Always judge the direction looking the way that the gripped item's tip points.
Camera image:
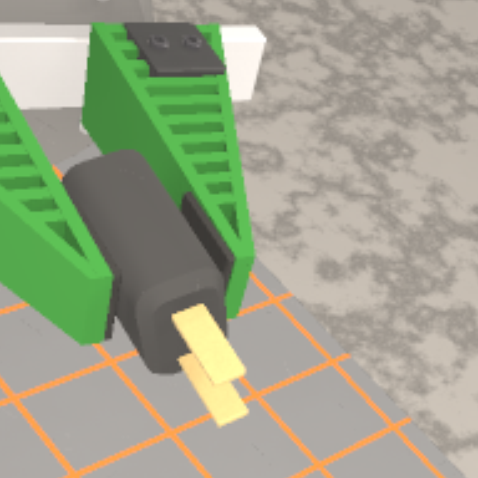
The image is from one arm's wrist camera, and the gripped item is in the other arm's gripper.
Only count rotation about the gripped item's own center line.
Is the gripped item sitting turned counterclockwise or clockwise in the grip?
clockwise
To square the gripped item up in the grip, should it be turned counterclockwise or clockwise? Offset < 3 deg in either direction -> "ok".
counterclockwise
